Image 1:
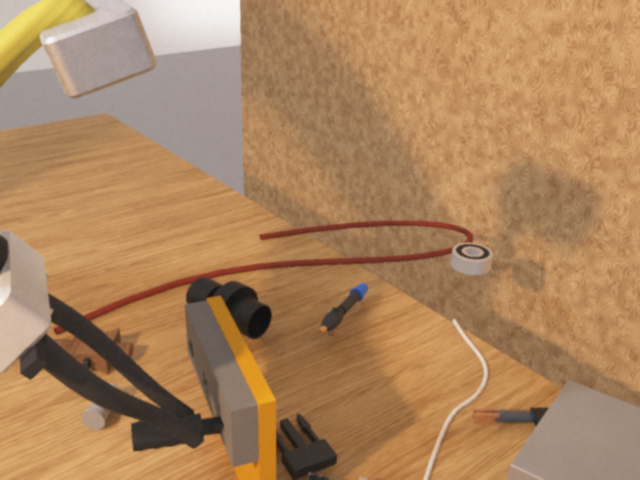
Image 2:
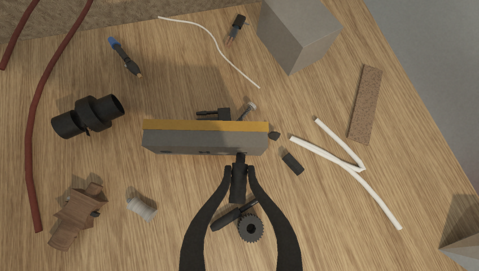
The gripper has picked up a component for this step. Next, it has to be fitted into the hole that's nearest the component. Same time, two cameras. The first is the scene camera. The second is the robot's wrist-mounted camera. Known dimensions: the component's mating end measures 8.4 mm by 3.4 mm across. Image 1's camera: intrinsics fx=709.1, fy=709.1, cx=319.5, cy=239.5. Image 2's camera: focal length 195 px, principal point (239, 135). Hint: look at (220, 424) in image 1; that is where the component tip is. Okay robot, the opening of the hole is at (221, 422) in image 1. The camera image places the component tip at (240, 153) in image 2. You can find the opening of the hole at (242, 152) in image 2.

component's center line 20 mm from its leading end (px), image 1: (182, 430)
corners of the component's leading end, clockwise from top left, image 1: (219, 416), (221, 429), (221, 432), (219, 419)
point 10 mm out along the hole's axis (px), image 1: (203, 426)
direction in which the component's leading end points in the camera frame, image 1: [0.95, -0.06, 0.30]
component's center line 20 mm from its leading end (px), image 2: (239, 174)
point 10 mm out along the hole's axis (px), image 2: (242, 163)
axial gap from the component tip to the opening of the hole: 1 mm
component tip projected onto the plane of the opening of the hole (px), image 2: (240, 153)
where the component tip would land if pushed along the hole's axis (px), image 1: (221, 424)

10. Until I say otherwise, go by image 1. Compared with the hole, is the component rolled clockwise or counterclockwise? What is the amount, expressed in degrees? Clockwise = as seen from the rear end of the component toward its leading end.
Hard to tell from this view: probably between 43 degrees clockwise and 14 degrees clockwise. I'd look again from closer, or from another side.

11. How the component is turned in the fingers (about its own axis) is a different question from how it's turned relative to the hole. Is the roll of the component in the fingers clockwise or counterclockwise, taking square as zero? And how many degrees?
Can't tell exactly from this view: somewhere between 46 degrees clockwise and 16 degrees clockwise. I'd look again from closer, or from another side.

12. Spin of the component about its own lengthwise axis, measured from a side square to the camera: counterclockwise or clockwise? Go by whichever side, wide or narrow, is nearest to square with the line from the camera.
counterclockwise

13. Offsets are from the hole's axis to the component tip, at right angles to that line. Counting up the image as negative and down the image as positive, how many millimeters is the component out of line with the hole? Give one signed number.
+1 mm

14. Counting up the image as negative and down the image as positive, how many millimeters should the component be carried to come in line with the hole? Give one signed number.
-1 mm

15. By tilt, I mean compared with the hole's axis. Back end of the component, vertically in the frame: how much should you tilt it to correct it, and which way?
6°, down

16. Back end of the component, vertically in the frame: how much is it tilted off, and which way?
6°, up

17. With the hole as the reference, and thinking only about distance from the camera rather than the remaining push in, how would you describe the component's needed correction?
Closer to the camera

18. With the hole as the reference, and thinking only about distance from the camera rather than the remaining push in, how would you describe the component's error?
Further from the camera than the target

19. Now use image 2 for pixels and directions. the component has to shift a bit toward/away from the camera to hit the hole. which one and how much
toward, 2 mm

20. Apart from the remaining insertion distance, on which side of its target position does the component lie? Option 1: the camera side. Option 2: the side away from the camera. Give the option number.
2
